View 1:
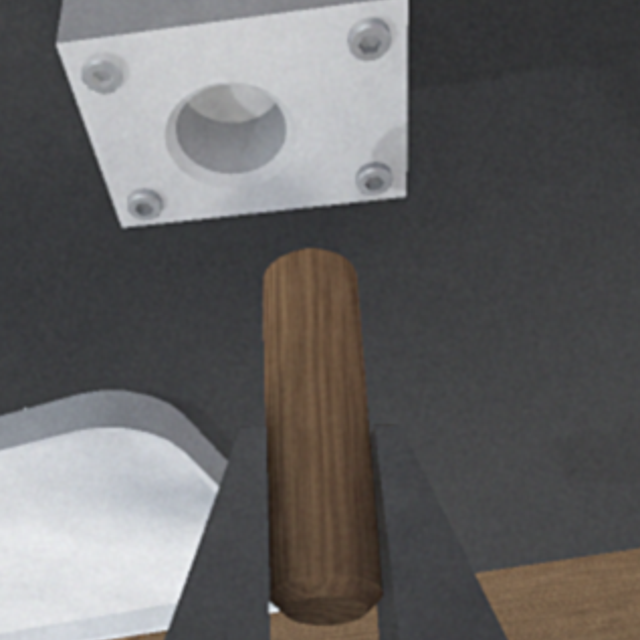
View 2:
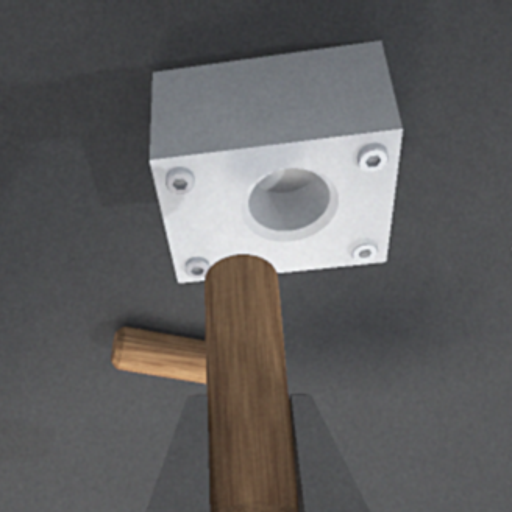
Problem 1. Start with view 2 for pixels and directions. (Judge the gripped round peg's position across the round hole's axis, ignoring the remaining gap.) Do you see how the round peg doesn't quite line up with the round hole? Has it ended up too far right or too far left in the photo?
It's ended up too far left.
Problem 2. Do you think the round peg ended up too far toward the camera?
Yes
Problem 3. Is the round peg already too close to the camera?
Yes
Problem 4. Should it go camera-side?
No.
